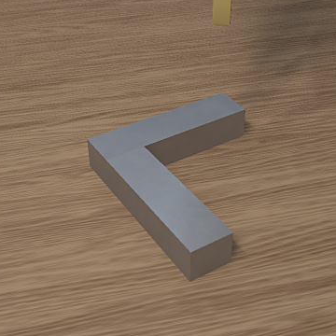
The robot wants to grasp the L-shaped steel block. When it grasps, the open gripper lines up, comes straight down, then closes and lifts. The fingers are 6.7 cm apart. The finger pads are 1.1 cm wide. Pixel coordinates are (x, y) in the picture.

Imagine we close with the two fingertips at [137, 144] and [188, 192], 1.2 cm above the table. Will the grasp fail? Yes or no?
Yes
